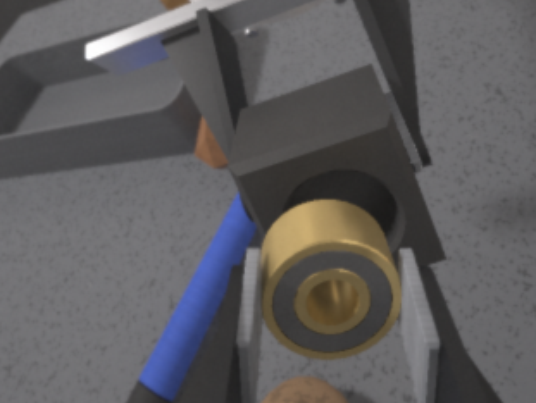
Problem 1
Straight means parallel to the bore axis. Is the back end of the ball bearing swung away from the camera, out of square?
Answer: No
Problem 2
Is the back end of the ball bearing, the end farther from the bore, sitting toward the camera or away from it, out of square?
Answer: Toward the camera
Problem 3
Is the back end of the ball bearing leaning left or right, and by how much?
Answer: Right, 4.7°
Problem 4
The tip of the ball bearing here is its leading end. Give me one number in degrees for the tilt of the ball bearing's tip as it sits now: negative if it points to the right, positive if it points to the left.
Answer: +4.7°
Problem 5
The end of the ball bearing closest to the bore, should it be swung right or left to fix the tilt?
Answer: It should be swung right.
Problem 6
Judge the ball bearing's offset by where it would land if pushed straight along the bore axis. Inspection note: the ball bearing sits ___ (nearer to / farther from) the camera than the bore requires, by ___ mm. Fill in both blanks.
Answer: Nearer to, 2.7 mm
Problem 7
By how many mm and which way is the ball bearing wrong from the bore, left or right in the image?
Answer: 4.4 mm left
